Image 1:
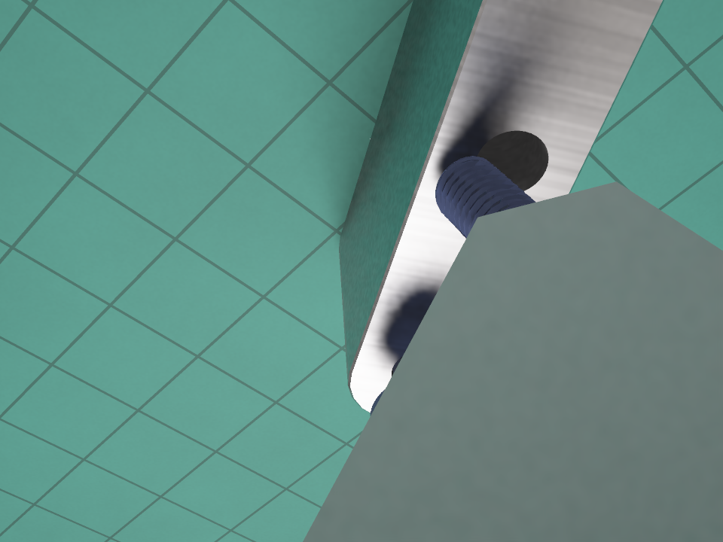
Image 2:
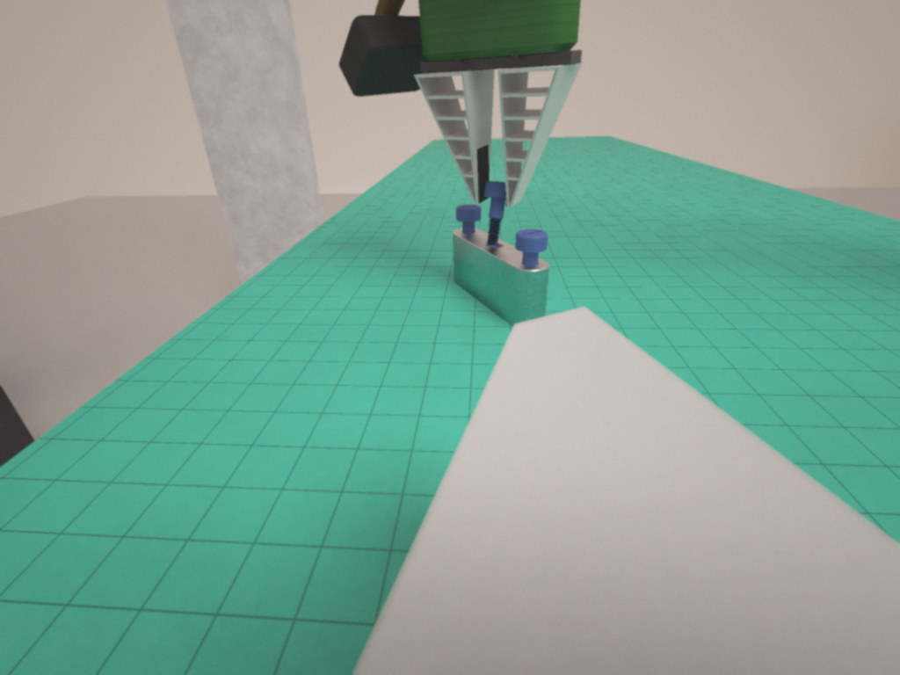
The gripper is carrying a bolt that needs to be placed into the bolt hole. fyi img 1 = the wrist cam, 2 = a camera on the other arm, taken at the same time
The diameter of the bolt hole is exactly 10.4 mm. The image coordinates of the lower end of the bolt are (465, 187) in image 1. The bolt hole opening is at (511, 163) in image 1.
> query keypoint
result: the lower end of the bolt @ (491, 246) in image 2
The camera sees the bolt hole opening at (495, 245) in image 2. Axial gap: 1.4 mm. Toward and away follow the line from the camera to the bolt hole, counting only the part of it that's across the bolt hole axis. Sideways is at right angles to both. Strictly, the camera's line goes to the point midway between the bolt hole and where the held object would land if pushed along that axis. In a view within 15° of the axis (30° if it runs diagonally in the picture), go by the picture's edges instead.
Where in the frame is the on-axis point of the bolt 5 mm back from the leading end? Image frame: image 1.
(481, 202)

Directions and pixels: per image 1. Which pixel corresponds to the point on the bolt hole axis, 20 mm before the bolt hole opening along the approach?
(544, 247)

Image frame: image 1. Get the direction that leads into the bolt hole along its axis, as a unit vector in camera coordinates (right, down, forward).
[-0.06, -0.61, 0.79]

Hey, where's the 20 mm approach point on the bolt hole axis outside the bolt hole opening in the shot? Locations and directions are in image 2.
(496, 216)

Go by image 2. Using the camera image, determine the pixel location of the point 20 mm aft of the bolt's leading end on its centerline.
(496, 215)

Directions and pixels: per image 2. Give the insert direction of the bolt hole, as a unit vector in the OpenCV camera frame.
[0.02, 0.88, 0.47]

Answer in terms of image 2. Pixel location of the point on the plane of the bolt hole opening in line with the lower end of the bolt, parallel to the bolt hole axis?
(491, 248)

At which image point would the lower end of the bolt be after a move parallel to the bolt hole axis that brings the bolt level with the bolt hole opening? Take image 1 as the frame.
(464, 181)

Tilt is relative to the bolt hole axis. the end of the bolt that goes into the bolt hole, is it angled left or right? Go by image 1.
left

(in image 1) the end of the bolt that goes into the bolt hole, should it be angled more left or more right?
right
